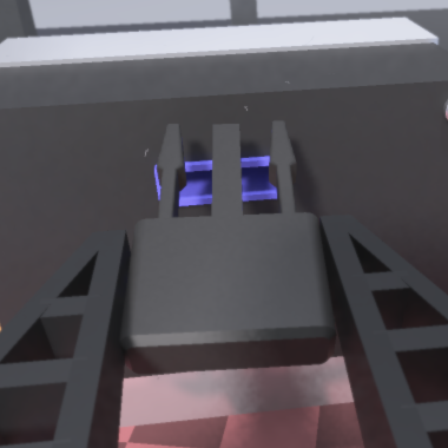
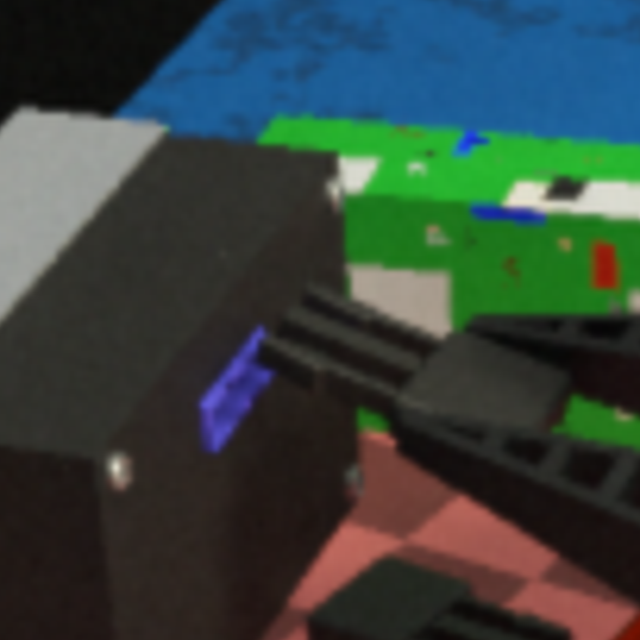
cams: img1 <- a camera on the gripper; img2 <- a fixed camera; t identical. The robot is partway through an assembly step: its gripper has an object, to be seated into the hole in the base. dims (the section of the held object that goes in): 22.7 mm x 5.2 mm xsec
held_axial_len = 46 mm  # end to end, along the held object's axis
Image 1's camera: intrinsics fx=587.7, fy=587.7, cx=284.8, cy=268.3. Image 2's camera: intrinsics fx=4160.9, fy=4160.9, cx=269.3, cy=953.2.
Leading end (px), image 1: (227, 134)
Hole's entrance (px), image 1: (223, 183)
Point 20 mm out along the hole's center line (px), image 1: (226, 231)
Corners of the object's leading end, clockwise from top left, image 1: (166, 124), (284, 120), (284, 145), (170, 148)
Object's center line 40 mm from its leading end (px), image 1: (229, 315)
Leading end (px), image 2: (282, 323)
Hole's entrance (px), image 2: (241, 391)
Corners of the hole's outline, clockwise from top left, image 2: (266, 340), (269, 372), (216, 443), (213, 410)
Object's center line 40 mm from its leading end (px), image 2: (508, 417)
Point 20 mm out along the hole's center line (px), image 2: (356, 406)
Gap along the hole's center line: 7 mm
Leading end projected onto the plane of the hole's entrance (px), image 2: (239, 318)
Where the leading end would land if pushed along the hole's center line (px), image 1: (225, 121)
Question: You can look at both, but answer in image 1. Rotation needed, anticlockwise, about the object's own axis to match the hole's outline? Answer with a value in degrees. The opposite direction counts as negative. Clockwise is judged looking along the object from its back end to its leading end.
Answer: 1
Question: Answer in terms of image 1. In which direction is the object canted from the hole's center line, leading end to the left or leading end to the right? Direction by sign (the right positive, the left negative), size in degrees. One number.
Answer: 3
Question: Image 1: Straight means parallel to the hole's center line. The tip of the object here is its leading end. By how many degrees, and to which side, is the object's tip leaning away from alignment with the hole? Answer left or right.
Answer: 3 degrees, right
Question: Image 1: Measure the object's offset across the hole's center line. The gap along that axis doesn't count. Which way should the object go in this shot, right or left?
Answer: It should go left.
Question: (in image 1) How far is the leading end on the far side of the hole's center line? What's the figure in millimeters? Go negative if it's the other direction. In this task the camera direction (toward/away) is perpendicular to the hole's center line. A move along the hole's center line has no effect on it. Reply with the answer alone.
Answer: -13
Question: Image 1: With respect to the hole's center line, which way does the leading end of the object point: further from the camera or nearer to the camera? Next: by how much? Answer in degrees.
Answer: Nearer, 16°
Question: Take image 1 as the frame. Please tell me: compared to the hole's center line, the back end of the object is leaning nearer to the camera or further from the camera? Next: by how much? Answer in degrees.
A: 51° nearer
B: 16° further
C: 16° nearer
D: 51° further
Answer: B
